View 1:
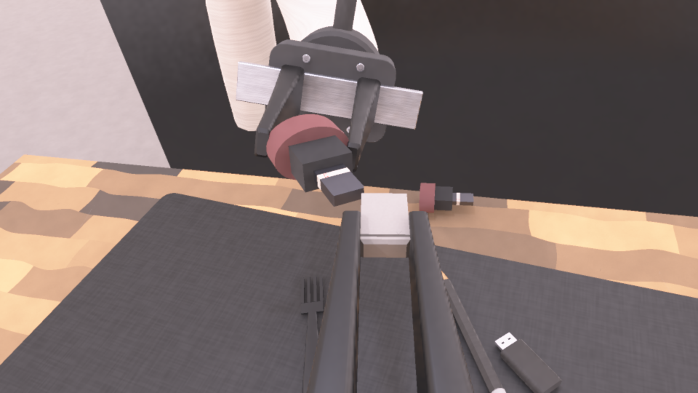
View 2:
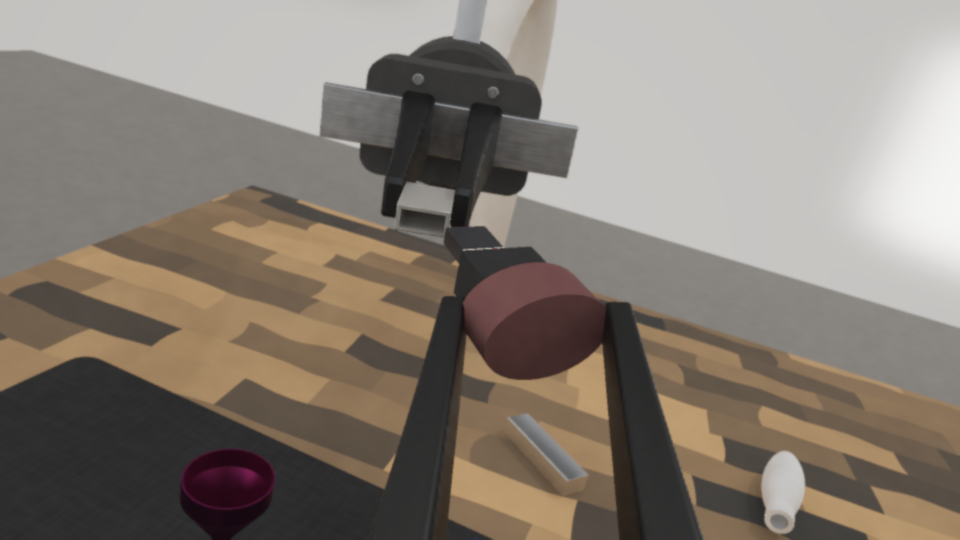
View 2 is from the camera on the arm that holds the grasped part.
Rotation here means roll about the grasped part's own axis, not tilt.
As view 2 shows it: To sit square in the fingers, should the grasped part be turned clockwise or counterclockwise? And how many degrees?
11.6° counterclockwise
